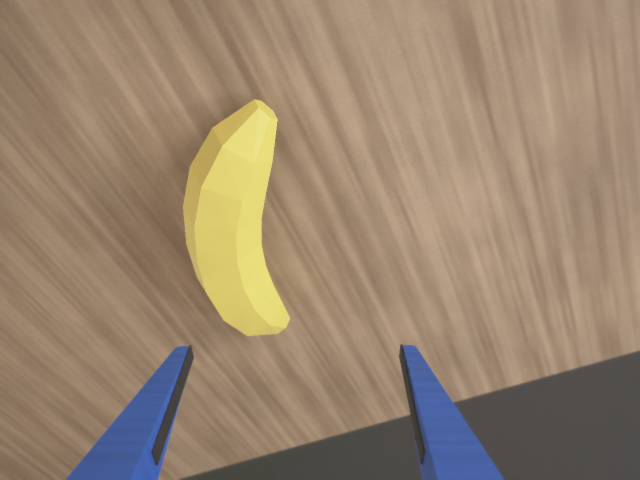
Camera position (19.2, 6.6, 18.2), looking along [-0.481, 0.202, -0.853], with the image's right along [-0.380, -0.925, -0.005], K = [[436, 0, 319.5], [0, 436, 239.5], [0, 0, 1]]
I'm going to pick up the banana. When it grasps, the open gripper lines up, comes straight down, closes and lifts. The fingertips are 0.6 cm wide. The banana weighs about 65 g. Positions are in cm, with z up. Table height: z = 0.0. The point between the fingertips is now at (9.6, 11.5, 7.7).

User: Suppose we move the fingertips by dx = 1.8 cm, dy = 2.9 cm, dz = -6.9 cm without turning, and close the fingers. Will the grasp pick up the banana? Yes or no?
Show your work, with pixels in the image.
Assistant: Open fingertips: (156, 232) and (305, 231)
Their height above the table: 0.8 cm
Way in: clear.
The fingers overlap it by 2.1 cm from their tips.
Width at the pads: 3.3 cm
Once gripped, the pads press on it head-on.
Weight: about 65 g
Center of mass: (235, 242), 0.5 cm horizontally from the middle of where it's gripped
The pads can hold that.
Answer: Yes

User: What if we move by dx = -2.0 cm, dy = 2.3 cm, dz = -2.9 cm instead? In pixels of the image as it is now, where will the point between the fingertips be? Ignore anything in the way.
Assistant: (268, 345)

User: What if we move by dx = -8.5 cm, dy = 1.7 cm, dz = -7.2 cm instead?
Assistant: (335, 365)

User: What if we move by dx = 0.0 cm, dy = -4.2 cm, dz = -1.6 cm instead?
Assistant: (409, 284)

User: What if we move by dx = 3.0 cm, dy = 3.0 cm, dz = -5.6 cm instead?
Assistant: (209, 226)

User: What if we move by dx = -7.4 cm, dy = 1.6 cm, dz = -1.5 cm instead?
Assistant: (331, 445)

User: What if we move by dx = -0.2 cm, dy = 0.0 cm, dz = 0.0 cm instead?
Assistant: (298, 355)

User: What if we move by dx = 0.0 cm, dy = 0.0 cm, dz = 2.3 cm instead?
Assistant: (291, 410)

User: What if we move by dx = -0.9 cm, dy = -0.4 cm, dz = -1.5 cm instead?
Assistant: (318, 333)
